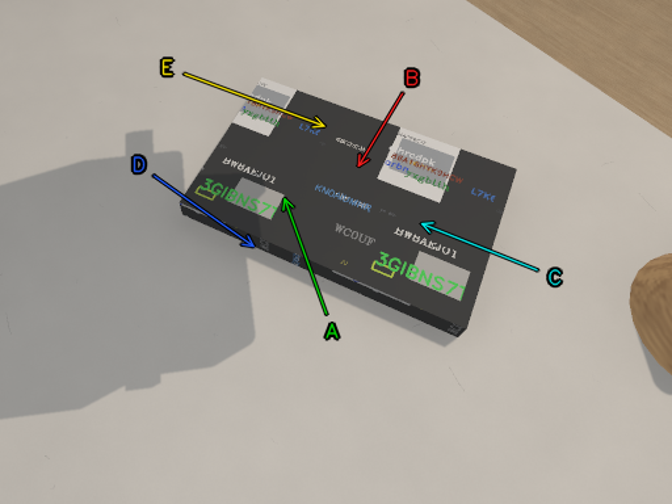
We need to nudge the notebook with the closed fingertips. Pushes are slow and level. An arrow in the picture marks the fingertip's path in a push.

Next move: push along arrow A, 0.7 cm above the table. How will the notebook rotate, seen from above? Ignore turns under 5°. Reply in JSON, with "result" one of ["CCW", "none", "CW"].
{"result": "CW"}

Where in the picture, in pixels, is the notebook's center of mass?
[348, 192]

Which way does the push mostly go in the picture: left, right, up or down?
up

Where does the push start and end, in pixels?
From [326, 314] to [284, 198]
